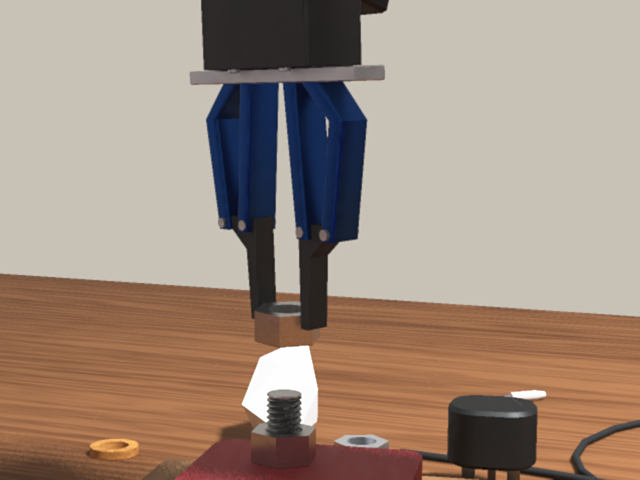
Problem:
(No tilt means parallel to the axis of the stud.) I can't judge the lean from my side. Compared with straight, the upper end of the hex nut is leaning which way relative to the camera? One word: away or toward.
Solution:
toward
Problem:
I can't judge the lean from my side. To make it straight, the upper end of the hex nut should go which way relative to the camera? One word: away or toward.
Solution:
away
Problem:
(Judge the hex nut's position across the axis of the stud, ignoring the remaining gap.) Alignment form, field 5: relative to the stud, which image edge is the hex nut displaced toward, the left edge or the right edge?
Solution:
Right edge
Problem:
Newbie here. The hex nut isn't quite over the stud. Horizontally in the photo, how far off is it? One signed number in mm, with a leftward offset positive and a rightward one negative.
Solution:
-1.3 mm
